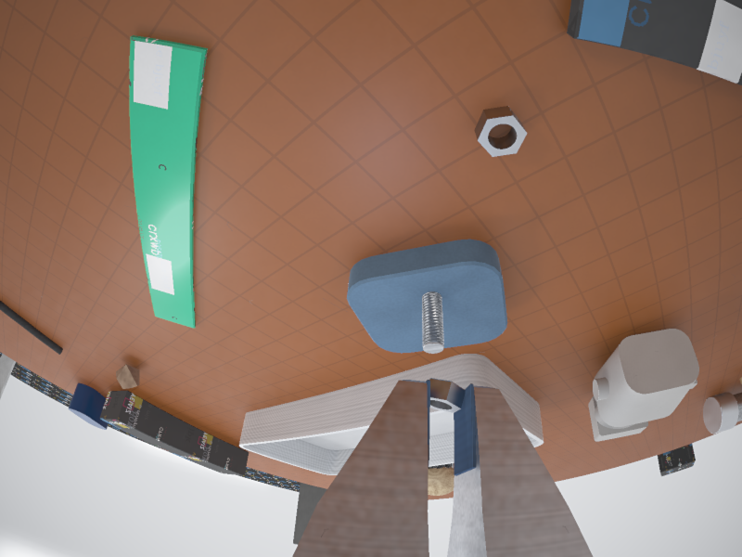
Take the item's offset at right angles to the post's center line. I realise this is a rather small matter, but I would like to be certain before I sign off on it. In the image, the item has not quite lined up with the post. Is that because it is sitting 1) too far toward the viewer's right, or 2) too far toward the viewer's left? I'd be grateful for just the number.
1
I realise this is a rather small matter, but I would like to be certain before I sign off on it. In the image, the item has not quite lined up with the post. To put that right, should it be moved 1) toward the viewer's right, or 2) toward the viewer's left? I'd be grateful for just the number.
2
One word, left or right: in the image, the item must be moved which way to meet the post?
left
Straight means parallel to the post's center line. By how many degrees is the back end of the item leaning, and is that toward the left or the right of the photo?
16.6°, toward the left.
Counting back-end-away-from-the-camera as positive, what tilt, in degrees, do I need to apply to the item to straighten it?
-4.2 degrees
